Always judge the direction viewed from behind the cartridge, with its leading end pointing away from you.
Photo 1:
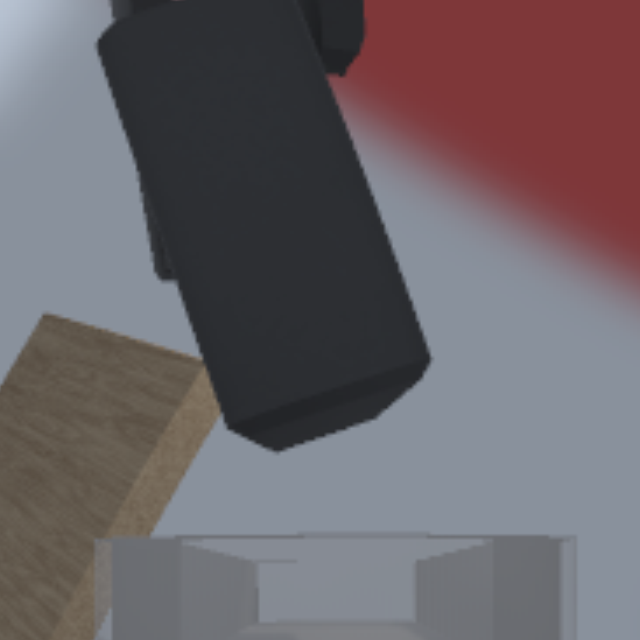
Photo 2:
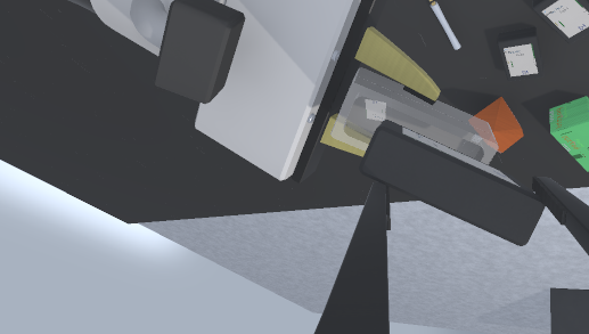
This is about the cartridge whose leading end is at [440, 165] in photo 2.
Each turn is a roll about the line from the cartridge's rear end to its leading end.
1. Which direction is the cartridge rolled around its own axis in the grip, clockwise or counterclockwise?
Clockwise

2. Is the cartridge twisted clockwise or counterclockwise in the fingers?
Clockwise
